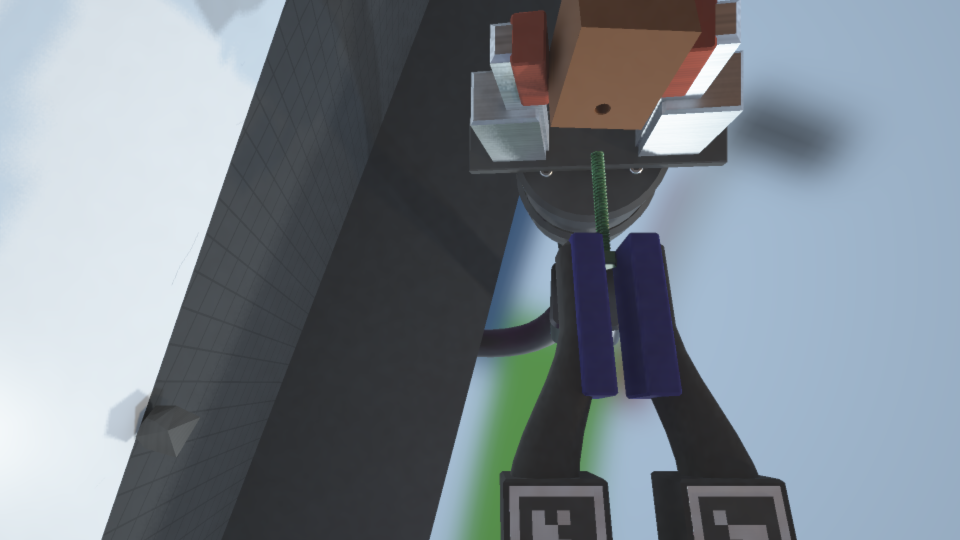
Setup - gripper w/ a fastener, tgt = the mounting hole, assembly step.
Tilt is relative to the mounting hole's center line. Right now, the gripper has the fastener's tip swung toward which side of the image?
Right

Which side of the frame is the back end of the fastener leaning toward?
Left

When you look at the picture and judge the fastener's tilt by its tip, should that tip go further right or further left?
The tip should go further left.

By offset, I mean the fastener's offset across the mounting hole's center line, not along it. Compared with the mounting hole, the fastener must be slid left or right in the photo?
Right

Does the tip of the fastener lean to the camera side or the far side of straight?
It leans to the camera side, by 5.1°.
